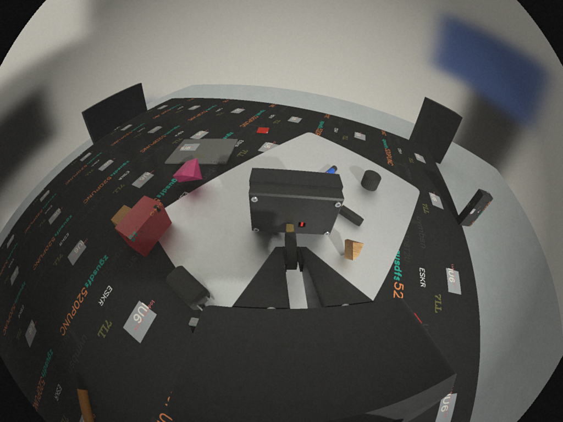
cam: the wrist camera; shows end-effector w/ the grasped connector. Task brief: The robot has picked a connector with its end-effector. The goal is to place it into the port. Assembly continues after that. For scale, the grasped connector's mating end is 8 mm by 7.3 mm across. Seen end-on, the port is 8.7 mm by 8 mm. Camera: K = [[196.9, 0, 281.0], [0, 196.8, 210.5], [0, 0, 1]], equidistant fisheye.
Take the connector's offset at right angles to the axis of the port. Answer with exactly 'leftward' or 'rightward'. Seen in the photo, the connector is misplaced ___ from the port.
leftward
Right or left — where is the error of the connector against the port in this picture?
Left
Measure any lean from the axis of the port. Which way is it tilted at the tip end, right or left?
left
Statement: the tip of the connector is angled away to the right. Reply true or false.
false
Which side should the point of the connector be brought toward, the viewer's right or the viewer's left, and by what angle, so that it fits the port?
The viewer's right, 3°
